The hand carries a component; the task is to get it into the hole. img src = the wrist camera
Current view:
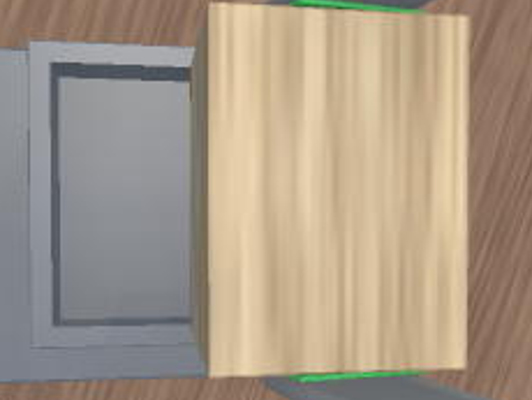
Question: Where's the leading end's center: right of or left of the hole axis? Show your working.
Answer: Leading end at (285, 201), hole at (150, 195)
Gap along the axis ≈ 7.5 mm
Pushed straight in, it lands at (280, 202)
Its miss has a component of 129.4 px right
Scale that way ≈ 4.44 px/mm
Offset = 129.4 / 4.44 = 29.1 mm
Answer: Right

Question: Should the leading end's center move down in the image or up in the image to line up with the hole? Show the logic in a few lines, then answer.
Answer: Leading end at (285, 201), hole at (150, 195)
Gap along the axis ≈ 7.5 mm
Pushed straight in, it lands at (280, 202)
Its miss has a component of 5.4 px down in the image
Scale that way ≈ 4.42 px/mm
Offset = 5.4 / 4.42 = 1.2 mm
Answer: Up

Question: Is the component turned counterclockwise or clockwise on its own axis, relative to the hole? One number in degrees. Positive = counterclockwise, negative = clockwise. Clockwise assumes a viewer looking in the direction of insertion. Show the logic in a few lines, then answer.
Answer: Across its leading end, its midline runs from (285, 328) to (285, 72)
Matched to the hole, that would run from (285, 328) to (285, 72)
So it's rolled about 0°
Answer: 0

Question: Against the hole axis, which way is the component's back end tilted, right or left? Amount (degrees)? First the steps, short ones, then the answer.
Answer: Leading end at (285, 201)
50 mm back along its center line: (331, 194)
If it were straight, that would be at (331, 188)
The difference has a component of 0.1 px right
At about 5.95 px/mm, that's 0.1 / 5.95 = 0.0 mm
Its back end leans asin(0.0 / 50) = 0° that way
Answer: 0°

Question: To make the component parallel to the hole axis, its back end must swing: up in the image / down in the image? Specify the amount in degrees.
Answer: 1° up
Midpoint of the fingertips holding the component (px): (317, 197)
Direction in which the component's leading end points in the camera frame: [-0.20, -0.04, 0.98]
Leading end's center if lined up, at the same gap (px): (150, 194)
